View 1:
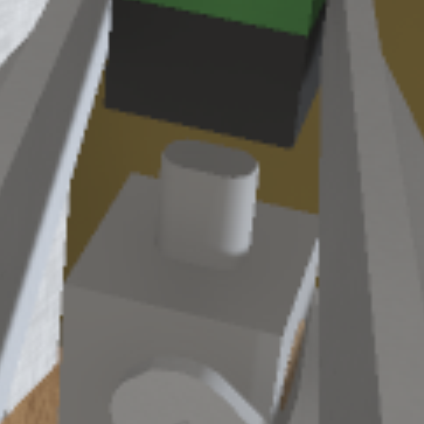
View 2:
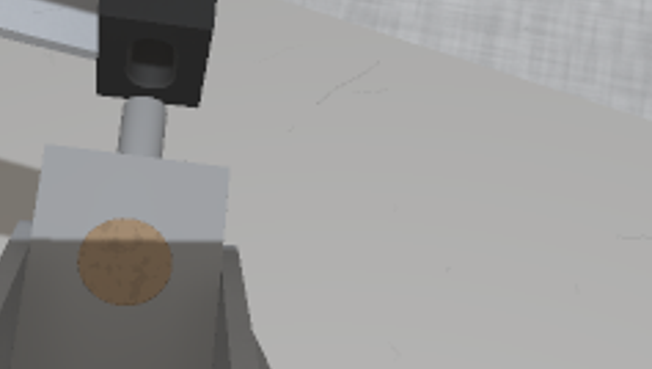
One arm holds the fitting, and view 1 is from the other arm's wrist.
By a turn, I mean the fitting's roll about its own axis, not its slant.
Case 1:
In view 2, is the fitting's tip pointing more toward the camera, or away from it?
Away
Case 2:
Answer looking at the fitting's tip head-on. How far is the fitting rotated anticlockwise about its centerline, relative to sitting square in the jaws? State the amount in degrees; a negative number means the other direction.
0
